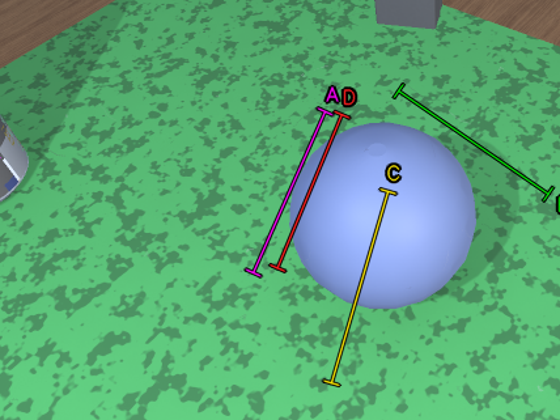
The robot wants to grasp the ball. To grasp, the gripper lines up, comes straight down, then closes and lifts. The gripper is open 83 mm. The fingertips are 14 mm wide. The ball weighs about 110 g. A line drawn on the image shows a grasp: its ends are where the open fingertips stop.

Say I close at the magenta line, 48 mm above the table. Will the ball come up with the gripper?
No.
